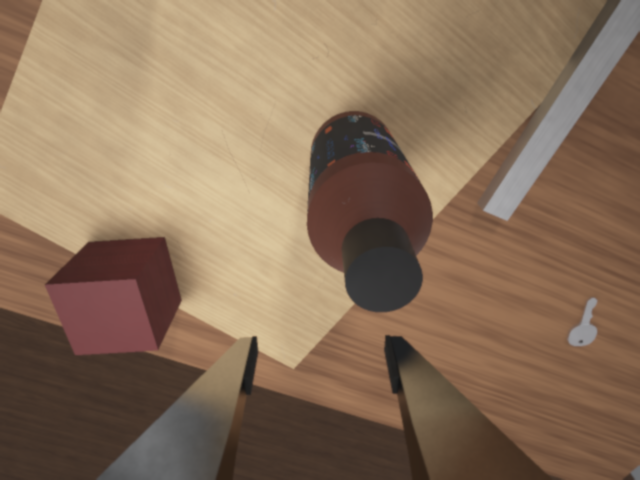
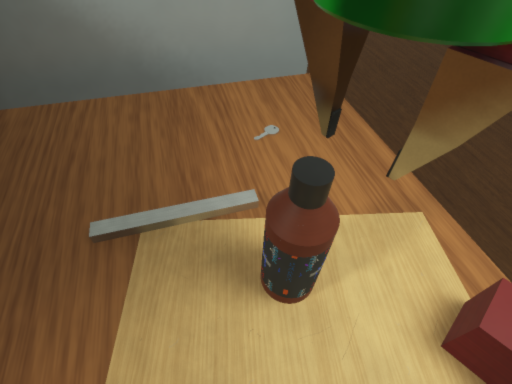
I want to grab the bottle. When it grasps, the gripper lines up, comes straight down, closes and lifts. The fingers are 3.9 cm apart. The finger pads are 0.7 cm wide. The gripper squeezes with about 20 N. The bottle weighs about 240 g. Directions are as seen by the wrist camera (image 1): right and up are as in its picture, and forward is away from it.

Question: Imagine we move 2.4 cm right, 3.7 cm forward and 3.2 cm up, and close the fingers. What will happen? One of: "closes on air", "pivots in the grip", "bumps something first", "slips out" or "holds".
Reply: holds

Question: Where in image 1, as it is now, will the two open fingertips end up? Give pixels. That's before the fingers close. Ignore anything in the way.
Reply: (331, 239) and (430, 238)

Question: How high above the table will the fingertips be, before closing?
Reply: 13.9 cm

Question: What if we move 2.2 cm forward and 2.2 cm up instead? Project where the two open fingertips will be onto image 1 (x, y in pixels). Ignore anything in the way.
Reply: (266, 269) and (375, 268)

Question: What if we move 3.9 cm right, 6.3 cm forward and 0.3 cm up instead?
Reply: (364, 303) and (450, 302)

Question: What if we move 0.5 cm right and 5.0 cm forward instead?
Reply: (287, 315) and (378, 314)

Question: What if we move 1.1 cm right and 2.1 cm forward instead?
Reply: (297, 329) and (406, 328)
